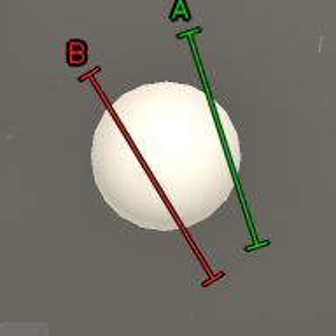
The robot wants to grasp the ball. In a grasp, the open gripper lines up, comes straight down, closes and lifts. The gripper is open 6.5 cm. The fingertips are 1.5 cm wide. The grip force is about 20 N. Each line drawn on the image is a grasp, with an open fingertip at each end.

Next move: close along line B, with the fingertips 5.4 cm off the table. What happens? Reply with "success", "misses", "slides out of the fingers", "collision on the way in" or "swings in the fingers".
misses
